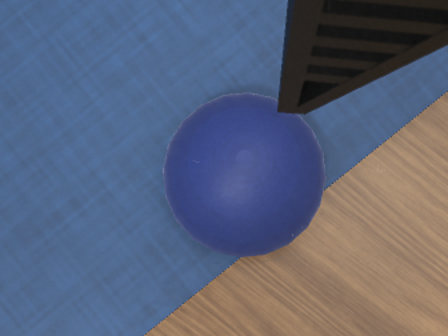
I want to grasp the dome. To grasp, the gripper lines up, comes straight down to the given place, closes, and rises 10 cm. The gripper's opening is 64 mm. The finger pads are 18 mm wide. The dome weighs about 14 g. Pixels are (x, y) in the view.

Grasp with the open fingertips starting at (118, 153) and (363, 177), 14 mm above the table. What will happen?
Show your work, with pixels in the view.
Way in: clear.
The fingers overlap it by 8 mm from their tips.
They meet a corner or a slope.
That's too steep for friction to hold.
Answer: It slips out of the fingers as they lift.
